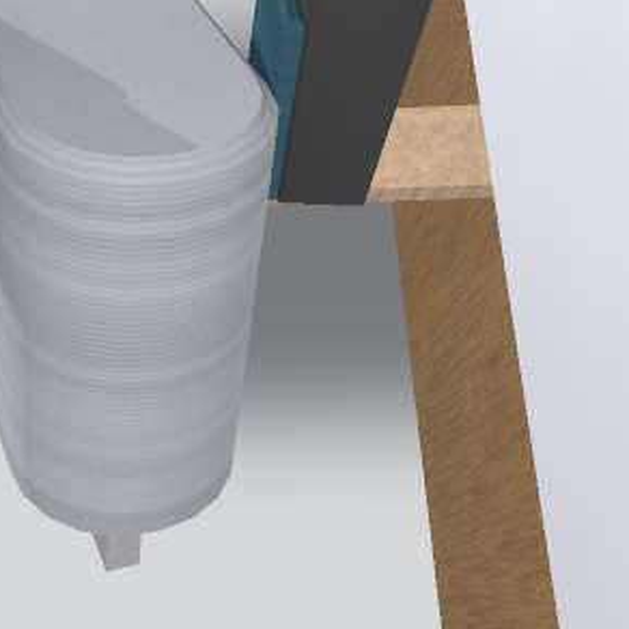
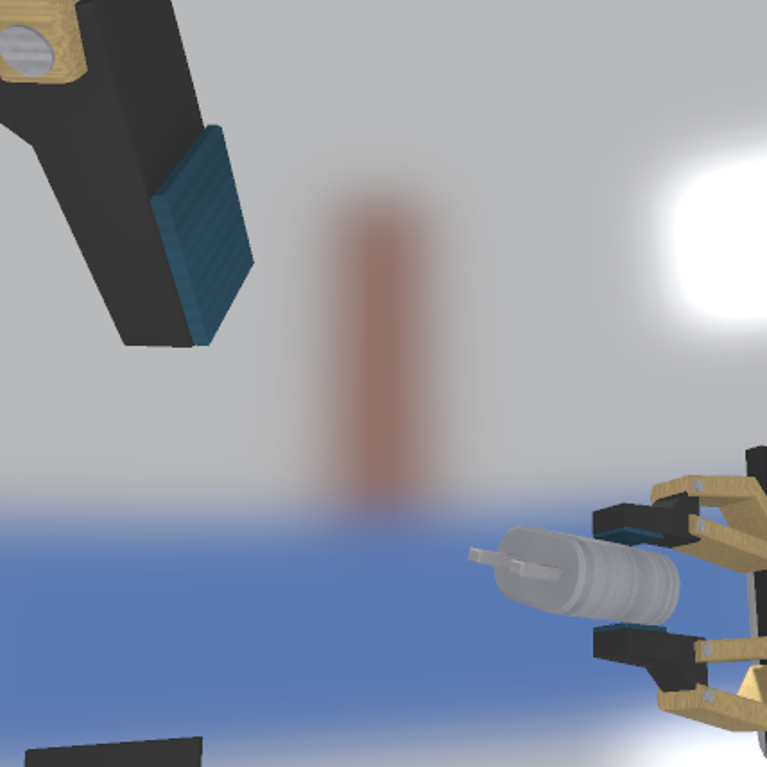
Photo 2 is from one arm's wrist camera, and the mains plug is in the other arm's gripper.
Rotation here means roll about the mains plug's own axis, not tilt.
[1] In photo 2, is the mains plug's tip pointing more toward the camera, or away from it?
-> toward

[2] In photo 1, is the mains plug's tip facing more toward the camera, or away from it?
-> away

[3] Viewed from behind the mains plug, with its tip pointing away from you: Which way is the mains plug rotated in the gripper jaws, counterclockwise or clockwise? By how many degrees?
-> 18 degrees counterclockwise

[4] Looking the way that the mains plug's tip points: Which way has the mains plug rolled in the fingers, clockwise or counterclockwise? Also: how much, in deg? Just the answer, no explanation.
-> 18 degrees counterclockwise

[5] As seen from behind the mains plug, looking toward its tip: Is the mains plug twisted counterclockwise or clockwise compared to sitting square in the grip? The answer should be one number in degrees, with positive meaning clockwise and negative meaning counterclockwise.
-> -18
